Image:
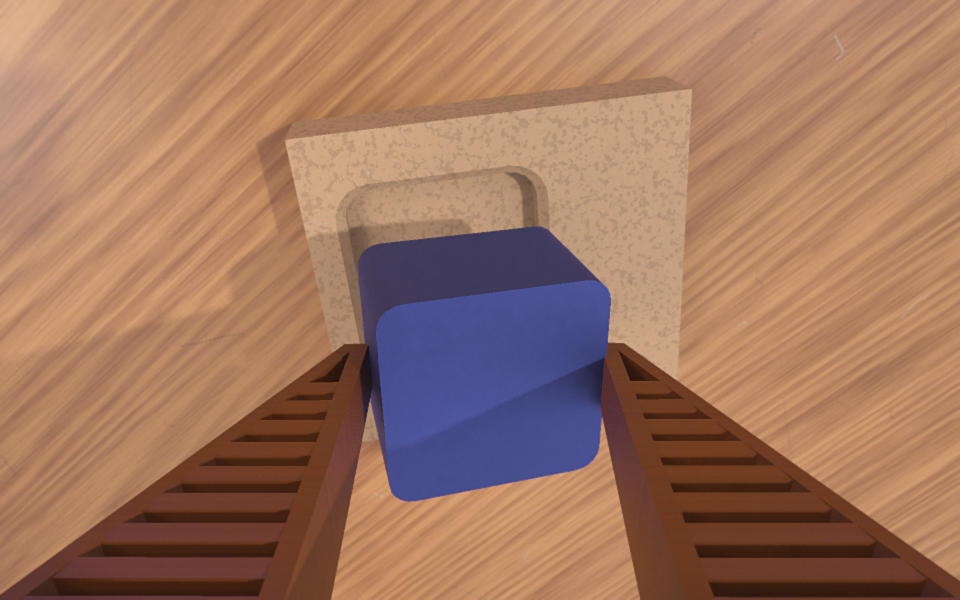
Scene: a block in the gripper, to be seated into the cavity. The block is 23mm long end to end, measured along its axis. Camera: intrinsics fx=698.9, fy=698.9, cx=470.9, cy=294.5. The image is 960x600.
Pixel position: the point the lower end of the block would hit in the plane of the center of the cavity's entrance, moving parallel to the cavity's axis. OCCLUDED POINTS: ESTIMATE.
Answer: (451,278)
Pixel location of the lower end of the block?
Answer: (461,325)
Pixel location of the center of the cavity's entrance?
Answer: (450,273)
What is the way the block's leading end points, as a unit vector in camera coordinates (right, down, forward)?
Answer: [-0.25, -0.42, 0.87]
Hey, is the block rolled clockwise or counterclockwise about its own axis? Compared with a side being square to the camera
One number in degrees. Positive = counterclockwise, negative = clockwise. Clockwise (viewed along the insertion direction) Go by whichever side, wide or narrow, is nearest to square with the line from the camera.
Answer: -22.4
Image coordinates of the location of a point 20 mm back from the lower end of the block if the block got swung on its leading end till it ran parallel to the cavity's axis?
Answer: (475,389)
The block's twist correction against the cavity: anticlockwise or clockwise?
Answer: The twist correction is anticlockwise.
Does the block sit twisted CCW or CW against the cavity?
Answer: It sits twisted 4.7° CW.
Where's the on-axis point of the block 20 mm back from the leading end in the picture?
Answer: (492,385)
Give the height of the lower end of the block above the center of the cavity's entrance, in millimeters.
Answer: 19.2 mm
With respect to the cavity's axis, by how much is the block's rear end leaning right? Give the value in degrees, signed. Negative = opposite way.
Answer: +7.9
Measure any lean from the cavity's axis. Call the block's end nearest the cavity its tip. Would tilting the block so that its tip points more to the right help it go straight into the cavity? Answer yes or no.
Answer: yes
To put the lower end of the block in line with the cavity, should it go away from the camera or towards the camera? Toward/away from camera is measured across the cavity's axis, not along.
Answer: towards
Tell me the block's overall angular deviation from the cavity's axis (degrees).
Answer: 7.9 deg
